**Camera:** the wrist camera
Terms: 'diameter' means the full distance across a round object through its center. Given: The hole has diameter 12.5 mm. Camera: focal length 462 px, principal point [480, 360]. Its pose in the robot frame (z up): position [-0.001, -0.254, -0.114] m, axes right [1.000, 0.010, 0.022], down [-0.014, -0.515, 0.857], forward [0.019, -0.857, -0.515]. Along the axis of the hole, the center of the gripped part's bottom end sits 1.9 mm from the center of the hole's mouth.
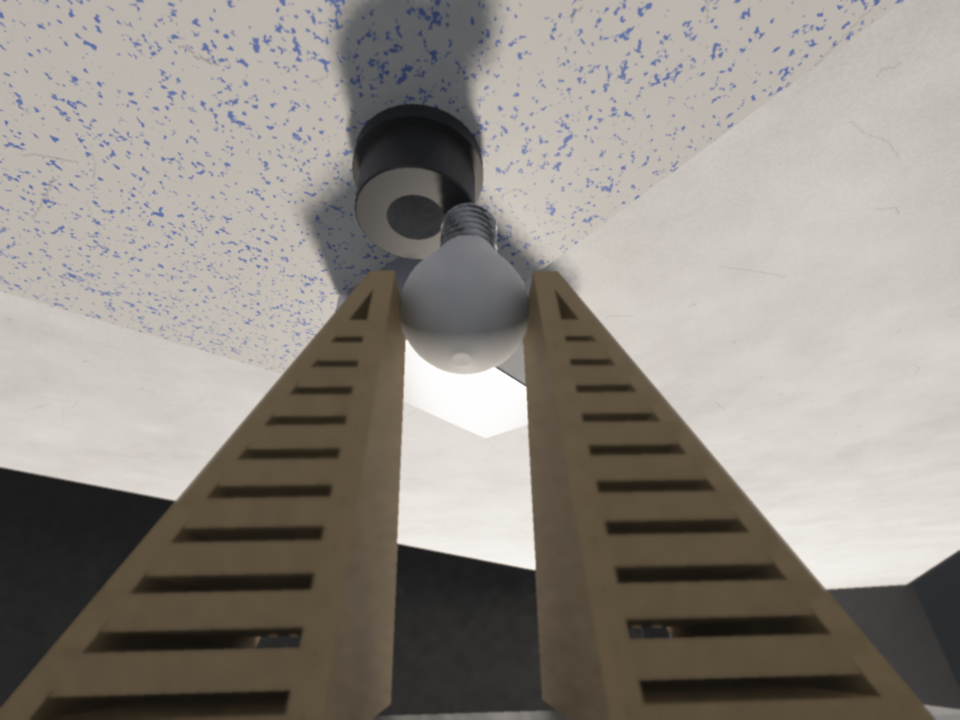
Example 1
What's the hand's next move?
Tilt the gripped part's back end 3° right and 9° to the far side, pivoting on its leading end. Shift the gripped part 11 mm left. Then push it straight in.

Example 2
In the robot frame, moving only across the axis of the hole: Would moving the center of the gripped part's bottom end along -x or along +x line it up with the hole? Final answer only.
-x

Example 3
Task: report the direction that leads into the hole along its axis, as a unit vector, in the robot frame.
[0.00, 0.00, -1.00]

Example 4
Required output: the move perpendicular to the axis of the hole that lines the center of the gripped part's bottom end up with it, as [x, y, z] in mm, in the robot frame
[-11.5, 0.5, 0.0]

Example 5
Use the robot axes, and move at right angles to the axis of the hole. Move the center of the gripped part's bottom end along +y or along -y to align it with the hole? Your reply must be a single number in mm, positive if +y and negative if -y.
1

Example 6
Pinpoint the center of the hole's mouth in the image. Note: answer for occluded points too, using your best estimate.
[415, 218]

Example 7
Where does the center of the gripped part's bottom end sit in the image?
[469, 226]

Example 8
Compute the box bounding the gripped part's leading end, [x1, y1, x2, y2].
[442, 202, 496, 248]

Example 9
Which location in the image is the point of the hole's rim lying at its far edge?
[416, 239]

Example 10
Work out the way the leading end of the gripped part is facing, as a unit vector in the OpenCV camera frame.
[0.02, -0.77, 0.64]

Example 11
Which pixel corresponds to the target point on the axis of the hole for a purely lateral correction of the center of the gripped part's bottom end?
[415, 224]

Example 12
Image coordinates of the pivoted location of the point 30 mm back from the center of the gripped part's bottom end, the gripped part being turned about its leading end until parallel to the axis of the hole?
[471, 343]

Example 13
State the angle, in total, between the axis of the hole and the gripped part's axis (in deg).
9°
